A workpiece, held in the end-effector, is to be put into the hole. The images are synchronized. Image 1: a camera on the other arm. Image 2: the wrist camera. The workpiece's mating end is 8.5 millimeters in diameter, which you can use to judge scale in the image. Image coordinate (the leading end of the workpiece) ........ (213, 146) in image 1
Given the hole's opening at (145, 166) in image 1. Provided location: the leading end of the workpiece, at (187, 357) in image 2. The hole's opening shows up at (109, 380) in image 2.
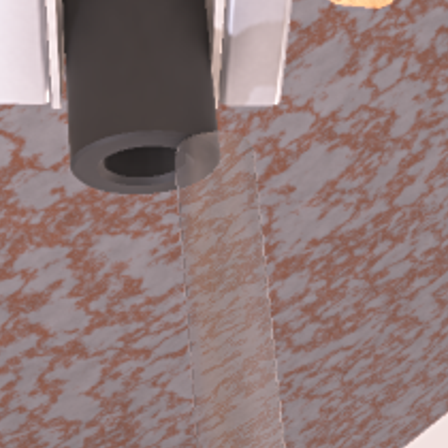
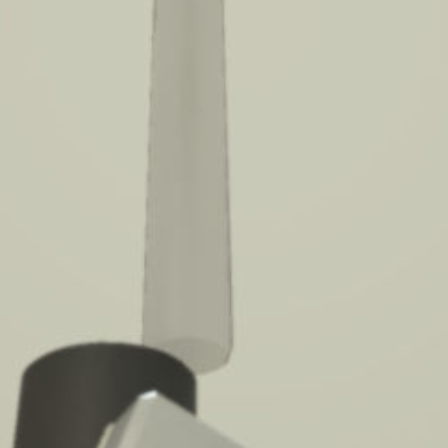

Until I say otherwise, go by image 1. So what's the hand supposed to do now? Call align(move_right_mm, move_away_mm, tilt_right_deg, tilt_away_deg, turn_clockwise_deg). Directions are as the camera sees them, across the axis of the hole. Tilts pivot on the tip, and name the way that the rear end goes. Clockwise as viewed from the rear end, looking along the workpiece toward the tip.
align(-7.4, 4.1, 0, 0, 0)
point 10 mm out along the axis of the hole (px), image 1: (151, 252)
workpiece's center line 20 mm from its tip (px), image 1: (230, 329)
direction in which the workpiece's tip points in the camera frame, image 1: [-0.07, -0.93, 0.36]
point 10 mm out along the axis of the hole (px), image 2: (115, 284)
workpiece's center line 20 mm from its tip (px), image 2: (188, 175)
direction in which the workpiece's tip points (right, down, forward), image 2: [0.03, 0.73, -0.69]
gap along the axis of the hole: 0.2 mm
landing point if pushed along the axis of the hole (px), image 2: (187, 359)
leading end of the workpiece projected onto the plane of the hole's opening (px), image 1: (213, 145)
